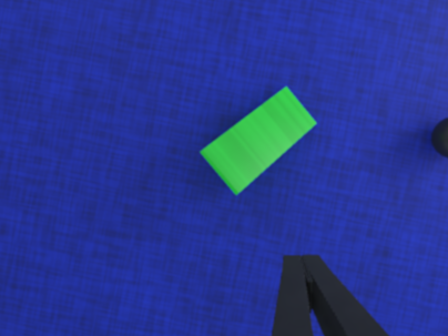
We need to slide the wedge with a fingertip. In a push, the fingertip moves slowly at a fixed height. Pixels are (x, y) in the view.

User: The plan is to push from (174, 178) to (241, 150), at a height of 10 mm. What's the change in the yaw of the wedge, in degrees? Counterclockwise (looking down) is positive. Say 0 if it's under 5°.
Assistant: 0
